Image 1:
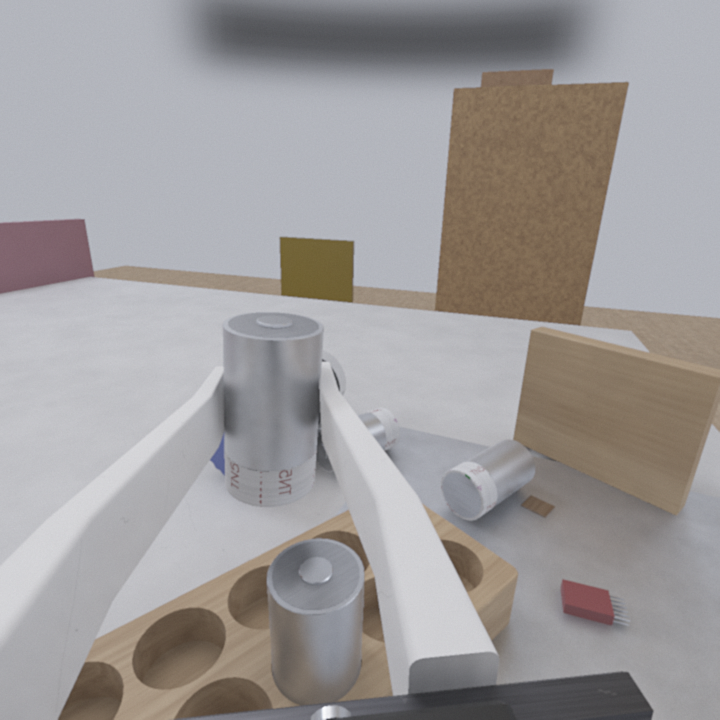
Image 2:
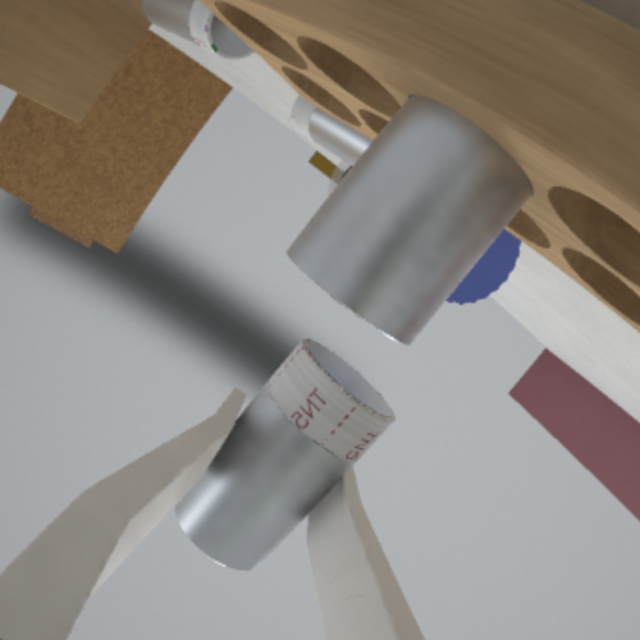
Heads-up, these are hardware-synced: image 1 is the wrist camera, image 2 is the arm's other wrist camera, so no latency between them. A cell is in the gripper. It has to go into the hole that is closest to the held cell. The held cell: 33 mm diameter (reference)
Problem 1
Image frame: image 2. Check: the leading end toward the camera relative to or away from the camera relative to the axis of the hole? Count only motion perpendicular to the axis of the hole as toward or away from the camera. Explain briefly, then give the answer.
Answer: Image 2: leading end at [350, 378], hole at [501, 208]
Image 1: leading end at [270, 479], hole at [267, 594]
Let g be the gap along the axis, d the offset away from image 2's camera, and s the offset to the right in image 2
s ≈ -3.1 mm
In image 2 it looks 59.3 mm out along the axis: 0.98 g + 0.19 d = 59.3
In image 1 it looks 38.4 mm out along the axis: 0.68 g + 0.73 d - 0.06 s = 38.4
Solving: g = 61.5 mm, d = -4.9 mm
=> toward
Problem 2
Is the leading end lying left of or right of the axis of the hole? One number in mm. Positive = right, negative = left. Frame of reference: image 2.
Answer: -3.1
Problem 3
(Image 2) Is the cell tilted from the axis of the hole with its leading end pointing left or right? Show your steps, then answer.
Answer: Leading end at [350, 378]
50 mm back along its center line: [240, 504]
If it were straight, that would be at [249, 510]
The difference has a component of 10.0 px left
At about 3.39 px/mm, that's 10.0 / 3.39 = 2.9 mm
Its tail end leans asin(2.9 / 50) = 3° that way, so its leading end points right
=> right
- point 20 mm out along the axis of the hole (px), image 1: [265, 558]
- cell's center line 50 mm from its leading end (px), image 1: [273, 354]
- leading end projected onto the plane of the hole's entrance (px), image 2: [494, 198]
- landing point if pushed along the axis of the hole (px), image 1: [276, 602]
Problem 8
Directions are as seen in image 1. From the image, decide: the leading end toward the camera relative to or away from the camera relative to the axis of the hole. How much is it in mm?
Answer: toward, 4.7 mm
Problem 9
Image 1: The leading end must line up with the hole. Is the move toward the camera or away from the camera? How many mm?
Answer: away, 4.7 mm
